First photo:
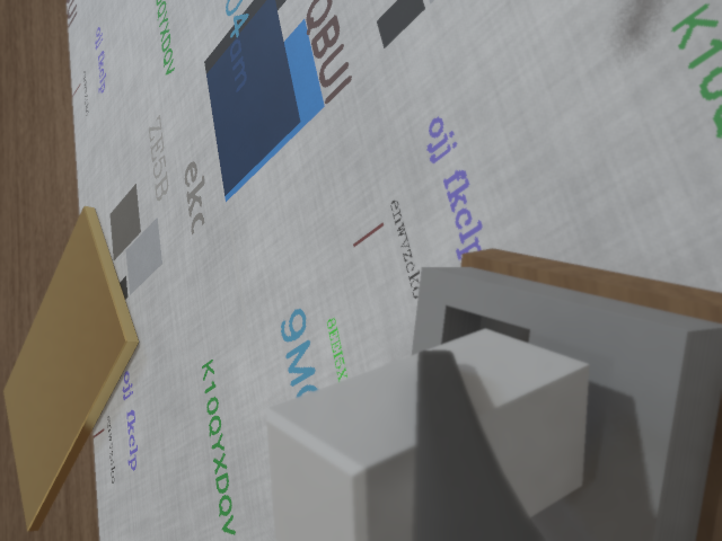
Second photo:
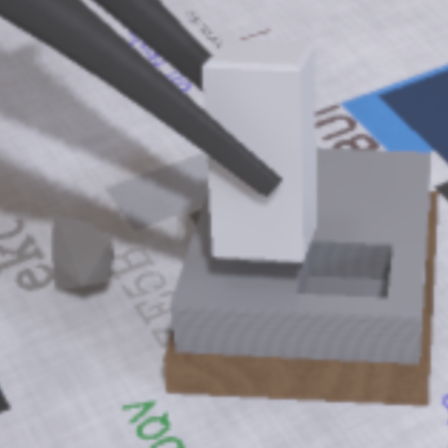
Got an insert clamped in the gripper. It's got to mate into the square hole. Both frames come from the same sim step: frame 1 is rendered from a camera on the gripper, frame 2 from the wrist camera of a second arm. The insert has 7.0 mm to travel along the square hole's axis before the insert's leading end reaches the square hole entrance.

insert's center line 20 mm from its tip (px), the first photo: [458, 439]
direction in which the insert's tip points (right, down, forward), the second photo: [-0.03, 0.89, 0.45]
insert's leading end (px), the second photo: [266, 244]
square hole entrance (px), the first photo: [478, 370]
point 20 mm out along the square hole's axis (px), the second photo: [345, 204]

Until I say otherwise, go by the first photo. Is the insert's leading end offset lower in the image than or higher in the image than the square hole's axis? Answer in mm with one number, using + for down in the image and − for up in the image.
+7.5

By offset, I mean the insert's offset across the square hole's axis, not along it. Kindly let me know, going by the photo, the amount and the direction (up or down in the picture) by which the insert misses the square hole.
Down, 7.5 mm

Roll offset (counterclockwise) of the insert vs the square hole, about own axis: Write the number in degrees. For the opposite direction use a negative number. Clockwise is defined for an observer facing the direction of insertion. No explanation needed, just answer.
-2
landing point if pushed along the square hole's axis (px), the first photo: [559, 397]
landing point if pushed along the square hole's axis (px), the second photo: [268, 265]

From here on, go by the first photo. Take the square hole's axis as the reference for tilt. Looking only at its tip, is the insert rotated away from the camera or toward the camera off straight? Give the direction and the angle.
Toward the camera, 4°

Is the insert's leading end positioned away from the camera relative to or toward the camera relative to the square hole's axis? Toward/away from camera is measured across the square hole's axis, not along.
toward
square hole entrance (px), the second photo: [346, 268]
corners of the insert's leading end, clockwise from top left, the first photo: [494, 334], [587, 366], [580, 473], [492, 432]

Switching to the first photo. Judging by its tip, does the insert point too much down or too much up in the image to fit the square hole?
up

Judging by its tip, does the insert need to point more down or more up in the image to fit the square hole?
down
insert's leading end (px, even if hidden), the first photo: [536, 401]

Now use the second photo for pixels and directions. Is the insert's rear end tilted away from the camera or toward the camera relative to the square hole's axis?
away

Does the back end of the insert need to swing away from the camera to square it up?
No
